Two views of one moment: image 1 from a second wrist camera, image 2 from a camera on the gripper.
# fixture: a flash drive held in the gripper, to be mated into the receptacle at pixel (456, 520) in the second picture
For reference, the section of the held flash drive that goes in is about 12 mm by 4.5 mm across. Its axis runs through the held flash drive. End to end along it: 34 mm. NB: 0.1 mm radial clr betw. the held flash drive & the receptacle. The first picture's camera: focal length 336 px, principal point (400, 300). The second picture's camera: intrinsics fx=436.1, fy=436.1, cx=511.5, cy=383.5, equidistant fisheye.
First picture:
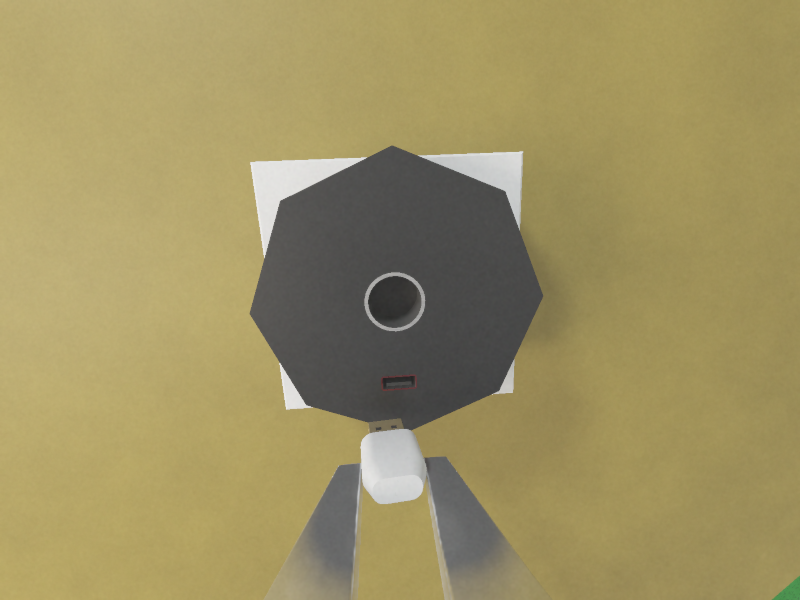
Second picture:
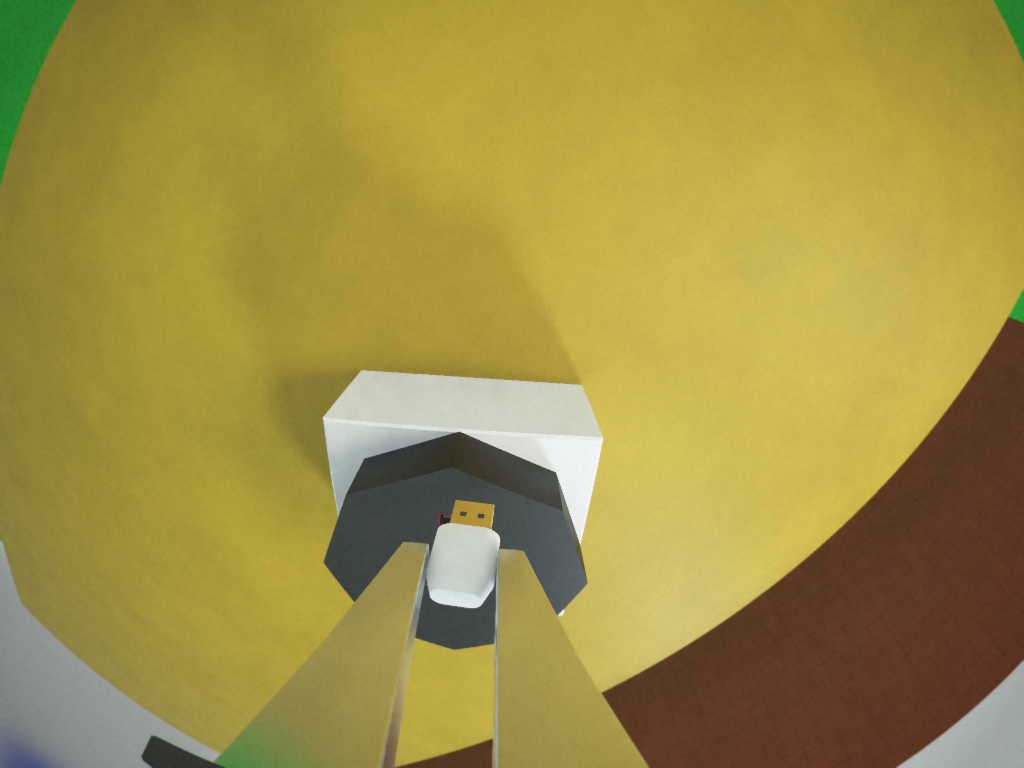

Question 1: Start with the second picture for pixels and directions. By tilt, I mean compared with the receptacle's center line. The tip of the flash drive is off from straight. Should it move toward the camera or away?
away
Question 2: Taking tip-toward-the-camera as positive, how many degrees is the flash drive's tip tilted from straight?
7 degrees
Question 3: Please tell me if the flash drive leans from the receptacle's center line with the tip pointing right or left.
Right
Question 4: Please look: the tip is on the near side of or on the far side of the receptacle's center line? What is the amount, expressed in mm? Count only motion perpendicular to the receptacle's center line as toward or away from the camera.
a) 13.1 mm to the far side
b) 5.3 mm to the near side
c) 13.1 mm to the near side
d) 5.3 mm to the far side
c
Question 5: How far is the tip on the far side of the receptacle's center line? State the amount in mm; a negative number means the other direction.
-13.1
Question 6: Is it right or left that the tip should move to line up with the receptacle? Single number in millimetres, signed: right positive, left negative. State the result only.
-5.2
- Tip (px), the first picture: (385, 425)
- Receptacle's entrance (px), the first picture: (399, 382)
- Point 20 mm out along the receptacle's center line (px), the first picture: (402, 413)
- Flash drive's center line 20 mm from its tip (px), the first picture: (391, 458)
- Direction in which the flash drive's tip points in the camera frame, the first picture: [-0.14, -0.12, 0.98]
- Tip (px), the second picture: (474, 506)
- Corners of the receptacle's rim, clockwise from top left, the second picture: (438, 513), (475, 516), (474, 526), (439, 524)
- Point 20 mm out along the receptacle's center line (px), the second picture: (451, 562)
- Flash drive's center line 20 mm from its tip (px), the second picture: (464, 557)
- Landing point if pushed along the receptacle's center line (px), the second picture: (476, 492)
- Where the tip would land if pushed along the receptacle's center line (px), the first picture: (384, 413)
